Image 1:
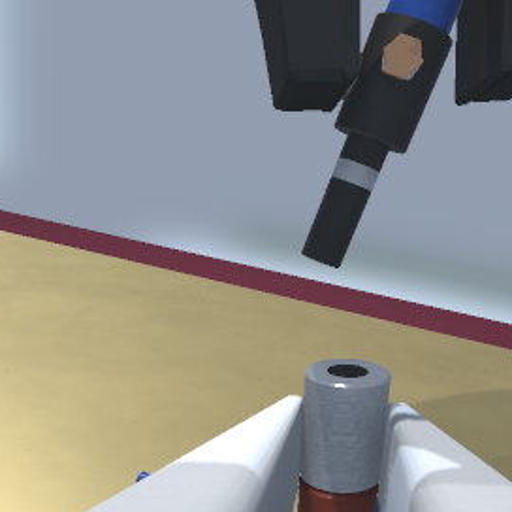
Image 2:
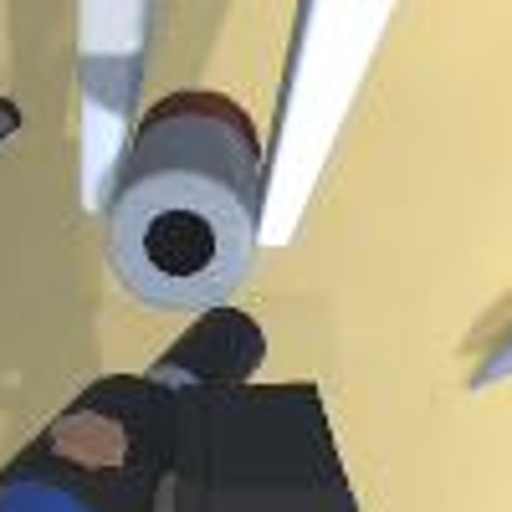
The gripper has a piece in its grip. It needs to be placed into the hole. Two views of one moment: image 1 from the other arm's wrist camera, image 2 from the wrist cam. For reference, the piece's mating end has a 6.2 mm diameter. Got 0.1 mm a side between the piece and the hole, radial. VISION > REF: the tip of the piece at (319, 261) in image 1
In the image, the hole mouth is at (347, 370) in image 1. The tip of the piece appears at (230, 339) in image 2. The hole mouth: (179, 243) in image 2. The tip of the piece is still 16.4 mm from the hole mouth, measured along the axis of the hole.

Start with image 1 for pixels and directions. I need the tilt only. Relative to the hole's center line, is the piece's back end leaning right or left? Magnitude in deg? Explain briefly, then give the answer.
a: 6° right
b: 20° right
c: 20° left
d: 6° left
Tip at (319, 261)
30 mm back along its center line: (411, 36)
If it were straight, that would be at (334, 19)
The difference has a component of 80.0 px right
At about 7.95 px/mm, that's 80.0 / 7.95 = 10.1 mm
Its back end leans asin(10.1 / 30) = 20° that way, so its tip points left
Final answer: b
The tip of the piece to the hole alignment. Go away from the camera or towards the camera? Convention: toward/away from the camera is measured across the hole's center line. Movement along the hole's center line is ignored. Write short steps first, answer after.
Image 1: tip at (319, 261), hole at (347, 370)
Image 2: tip at (230, 339), hole at (179, 243)
Let g be the gap along the axis, d the offset away from image 1's camera, and s the offset to the right in image 1
s ≈ -5.3 mm
In image 1 it looks 15.9 mm out along the axis: 0.95 g + 0.32 d + 0.01 s = 15.9
In image 2 it looks 6.8 mm out along the axis: 0.35 g + 0.94 d + 0.01 s = 6.8
Solving: g = 16.4 mm, d = 1.2 mm
Final answer: Towards
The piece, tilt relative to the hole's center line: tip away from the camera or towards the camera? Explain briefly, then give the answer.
If it were straight, the piece would be seen about 80° from end-on
It's seen about 87° from end-on
Its back end leans 87 - 80 = 7° away from the camera, so its tip points towards the camera
Final answer: Towards
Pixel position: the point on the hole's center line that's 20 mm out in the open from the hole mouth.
(358, 237)
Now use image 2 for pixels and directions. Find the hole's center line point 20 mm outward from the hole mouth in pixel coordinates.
(163, 332)
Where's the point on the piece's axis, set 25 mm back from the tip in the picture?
(87, 497)
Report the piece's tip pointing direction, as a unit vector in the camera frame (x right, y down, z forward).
[0.43, -0.37, 0.82]
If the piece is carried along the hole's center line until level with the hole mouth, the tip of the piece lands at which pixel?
(236, 265)
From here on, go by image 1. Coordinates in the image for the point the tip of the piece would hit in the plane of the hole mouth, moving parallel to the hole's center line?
(313, 367)
